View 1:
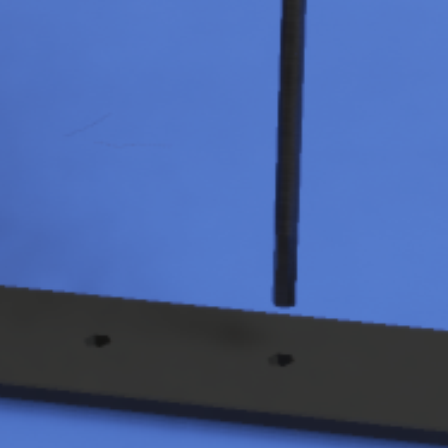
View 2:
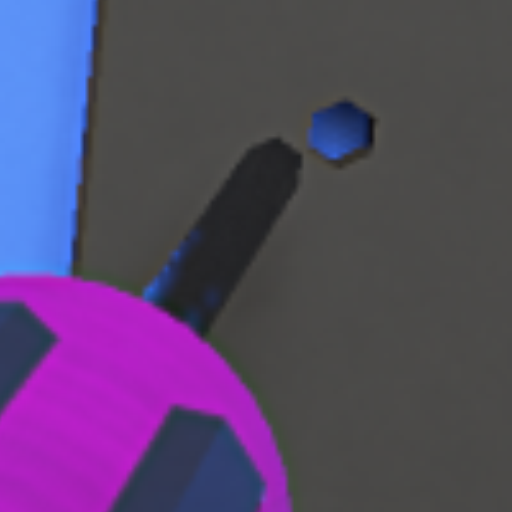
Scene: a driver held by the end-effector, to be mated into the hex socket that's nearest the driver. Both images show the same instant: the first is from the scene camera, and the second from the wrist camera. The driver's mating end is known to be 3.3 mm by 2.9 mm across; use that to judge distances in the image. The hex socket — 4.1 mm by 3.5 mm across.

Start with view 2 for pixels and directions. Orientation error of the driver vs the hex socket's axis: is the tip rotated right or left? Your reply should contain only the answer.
Right
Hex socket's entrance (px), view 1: (280, 359)
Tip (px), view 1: (283, 305)
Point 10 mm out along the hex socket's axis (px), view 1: (278, 293)
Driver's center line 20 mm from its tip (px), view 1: (288, 160)
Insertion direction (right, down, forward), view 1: [0.06, 0.87, 0.49]
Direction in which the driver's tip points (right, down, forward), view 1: [-0.01, 0.96, 0.27]
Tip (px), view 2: (274, 166)
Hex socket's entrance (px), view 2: (342, 134)
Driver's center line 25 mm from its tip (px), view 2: (194, 286)
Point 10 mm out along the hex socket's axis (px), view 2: (365, 177)
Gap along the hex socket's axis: 6.1 mm
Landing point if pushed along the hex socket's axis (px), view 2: (263, 140)
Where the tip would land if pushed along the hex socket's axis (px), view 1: (284, 345)
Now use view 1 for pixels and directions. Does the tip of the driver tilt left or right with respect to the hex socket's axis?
Left
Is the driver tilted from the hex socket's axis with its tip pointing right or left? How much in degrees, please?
3° left
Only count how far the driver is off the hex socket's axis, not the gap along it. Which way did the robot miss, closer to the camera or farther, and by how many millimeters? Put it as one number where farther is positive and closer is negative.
+4.3 mm
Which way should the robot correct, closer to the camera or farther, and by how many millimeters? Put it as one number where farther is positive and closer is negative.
-4.3 mm
